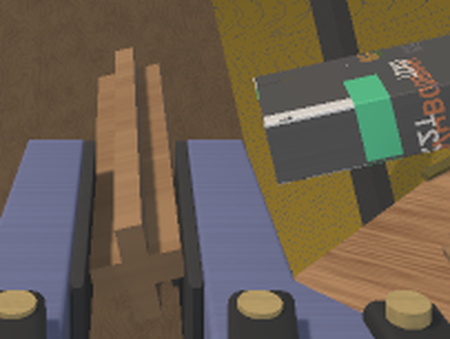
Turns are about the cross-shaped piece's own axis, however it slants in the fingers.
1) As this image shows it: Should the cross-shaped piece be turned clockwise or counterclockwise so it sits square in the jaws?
clockwise
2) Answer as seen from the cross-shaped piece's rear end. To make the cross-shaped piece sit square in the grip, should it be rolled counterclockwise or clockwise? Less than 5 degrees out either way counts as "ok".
clockwise
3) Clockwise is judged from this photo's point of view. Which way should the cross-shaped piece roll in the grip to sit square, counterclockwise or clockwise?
clockwise
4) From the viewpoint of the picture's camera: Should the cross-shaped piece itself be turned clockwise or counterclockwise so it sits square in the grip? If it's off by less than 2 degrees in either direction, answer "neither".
clockwise
